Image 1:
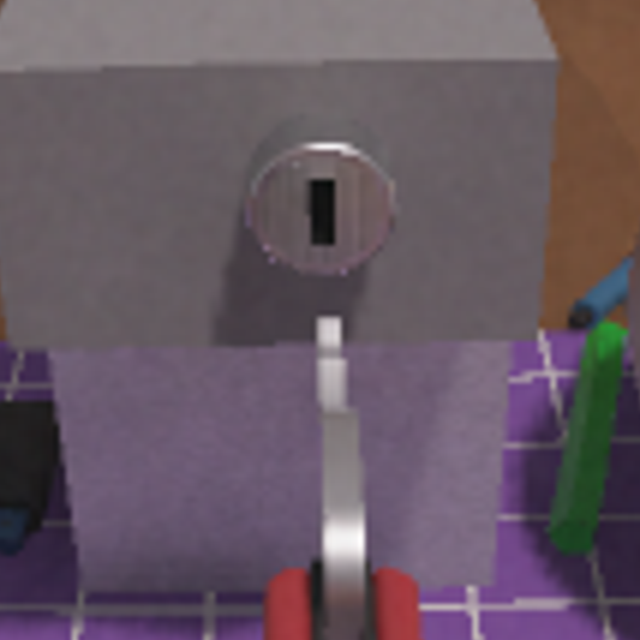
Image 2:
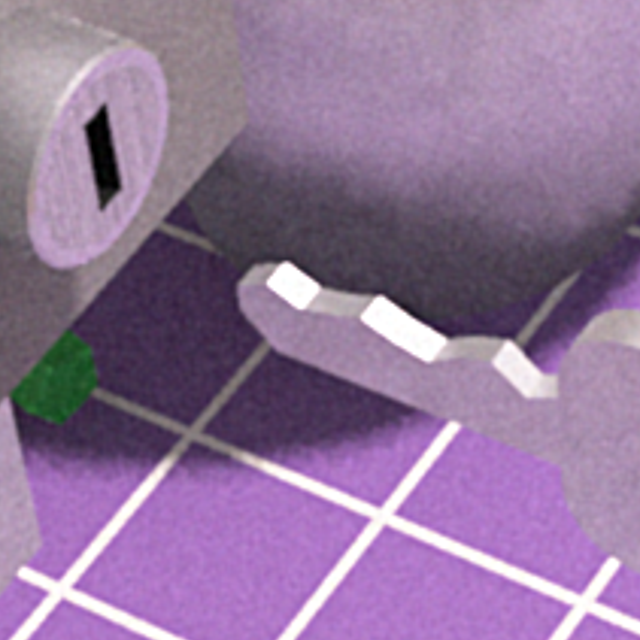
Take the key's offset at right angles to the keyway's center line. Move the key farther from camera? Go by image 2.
No
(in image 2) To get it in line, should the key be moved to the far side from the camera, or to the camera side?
To the camera side, 7.5 mm.
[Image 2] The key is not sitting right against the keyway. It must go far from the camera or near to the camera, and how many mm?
Near to the camera, by 7.5 mm.
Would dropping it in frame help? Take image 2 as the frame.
No
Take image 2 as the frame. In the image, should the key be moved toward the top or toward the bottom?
Top
